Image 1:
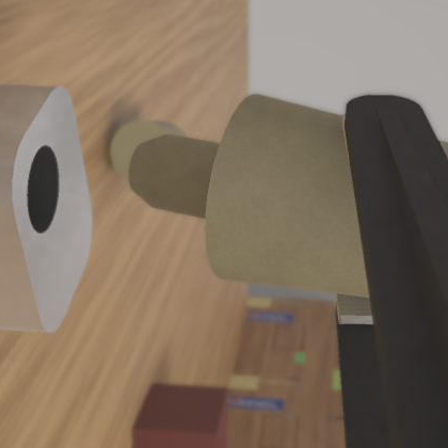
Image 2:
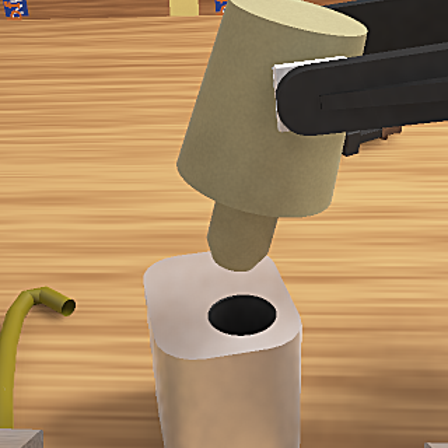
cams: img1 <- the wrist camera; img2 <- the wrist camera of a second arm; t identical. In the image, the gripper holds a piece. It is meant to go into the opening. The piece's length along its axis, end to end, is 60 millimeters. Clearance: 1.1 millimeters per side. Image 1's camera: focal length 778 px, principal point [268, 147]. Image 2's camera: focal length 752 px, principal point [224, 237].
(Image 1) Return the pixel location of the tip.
[141, 167]
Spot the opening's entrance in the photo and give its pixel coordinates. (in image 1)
[44, 189]
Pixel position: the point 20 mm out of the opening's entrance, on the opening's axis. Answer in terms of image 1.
[139, 193]
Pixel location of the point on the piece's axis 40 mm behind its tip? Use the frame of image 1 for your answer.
[331, 203]
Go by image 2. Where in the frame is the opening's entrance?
[242, 314]
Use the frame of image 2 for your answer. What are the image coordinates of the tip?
[233, 259]
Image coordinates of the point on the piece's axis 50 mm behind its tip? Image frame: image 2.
[285, 61]
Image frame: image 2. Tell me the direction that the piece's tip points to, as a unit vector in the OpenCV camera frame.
[-0.21, 0.86, 0.47]
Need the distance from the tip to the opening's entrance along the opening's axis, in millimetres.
20.2 mm
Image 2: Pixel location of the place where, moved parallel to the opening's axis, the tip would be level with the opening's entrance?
[236, 326]
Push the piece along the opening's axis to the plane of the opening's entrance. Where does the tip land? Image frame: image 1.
[44, 163]
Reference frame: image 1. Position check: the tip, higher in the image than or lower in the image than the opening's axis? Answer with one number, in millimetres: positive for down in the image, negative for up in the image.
-5.3
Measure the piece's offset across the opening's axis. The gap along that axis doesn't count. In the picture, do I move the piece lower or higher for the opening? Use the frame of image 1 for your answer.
Move it lower in the picture.
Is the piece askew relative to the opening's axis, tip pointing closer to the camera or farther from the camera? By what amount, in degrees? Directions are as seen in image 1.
Farther, 13 degrees
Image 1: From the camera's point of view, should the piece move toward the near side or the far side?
Toward the far side.
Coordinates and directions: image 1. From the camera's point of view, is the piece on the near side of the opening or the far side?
The near side.
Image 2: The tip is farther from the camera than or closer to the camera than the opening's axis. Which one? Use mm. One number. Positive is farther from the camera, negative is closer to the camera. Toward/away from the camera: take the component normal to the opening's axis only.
-5.1
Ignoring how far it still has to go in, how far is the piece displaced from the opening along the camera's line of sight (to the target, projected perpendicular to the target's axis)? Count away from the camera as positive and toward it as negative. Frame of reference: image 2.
-5.1 mm
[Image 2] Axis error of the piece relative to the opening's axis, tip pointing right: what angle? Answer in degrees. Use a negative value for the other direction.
-15
